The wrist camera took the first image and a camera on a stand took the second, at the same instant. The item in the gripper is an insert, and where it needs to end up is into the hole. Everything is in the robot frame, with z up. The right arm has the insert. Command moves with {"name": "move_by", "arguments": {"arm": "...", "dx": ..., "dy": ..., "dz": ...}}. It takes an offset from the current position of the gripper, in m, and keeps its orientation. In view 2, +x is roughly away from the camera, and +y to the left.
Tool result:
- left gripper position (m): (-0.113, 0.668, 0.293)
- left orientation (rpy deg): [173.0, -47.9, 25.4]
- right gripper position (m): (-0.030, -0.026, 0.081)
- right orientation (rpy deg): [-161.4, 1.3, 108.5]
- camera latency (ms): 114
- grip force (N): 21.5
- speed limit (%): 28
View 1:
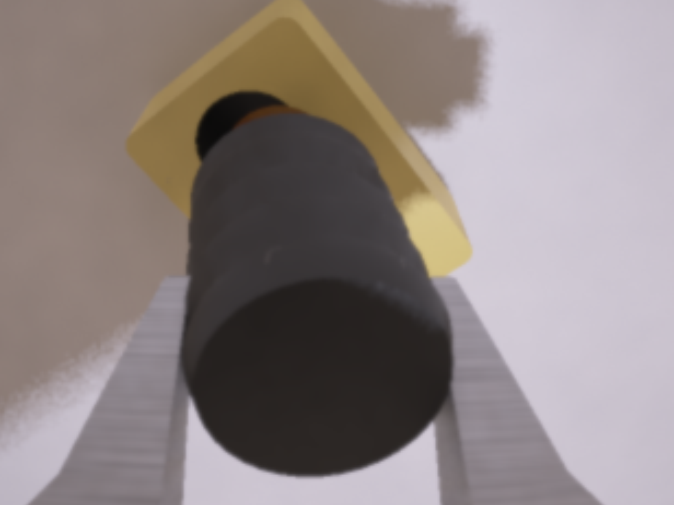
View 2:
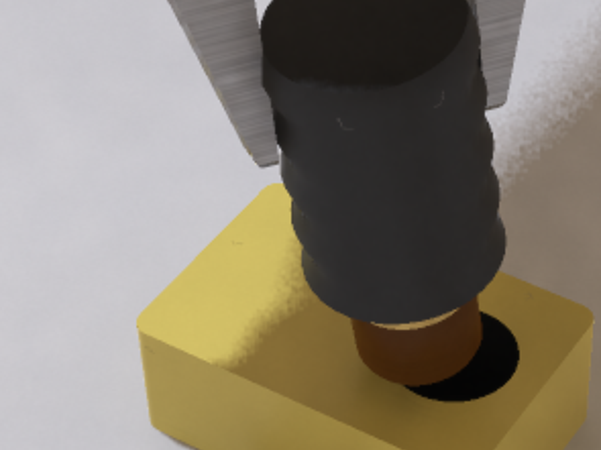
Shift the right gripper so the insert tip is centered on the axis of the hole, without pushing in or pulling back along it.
{"name": "move_by", "arguments": {"arm": "right", "dx": 0.001, "dy": -0.006, "dz": 0.000}}
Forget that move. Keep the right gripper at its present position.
{"name": "move_by", "arguments": {"arm": "right", "dx": 0.000, "dy": 0.000, "dz": 0.000}}
